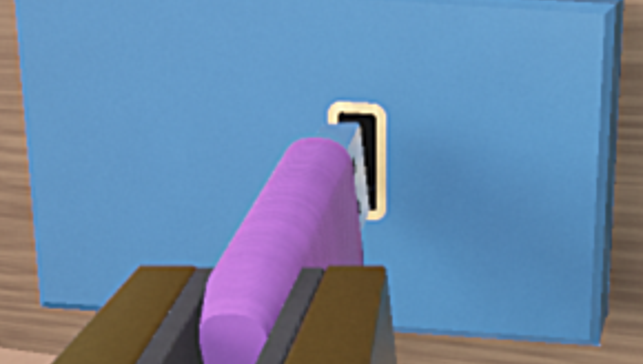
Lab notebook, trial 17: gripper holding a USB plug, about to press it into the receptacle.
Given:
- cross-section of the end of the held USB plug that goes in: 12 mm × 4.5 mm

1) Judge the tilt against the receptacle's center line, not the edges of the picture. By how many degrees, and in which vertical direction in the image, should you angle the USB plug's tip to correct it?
12.5° down
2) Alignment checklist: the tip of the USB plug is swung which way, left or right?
left
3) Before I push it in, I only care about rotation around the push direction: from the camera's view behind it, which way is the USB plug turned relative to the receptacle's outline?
Counterclockwise
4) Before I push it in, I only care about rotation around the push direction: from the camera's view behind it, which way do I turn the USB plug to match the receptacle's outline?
Clockwise
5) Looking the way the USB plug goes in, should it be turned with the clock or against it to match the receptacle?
With it
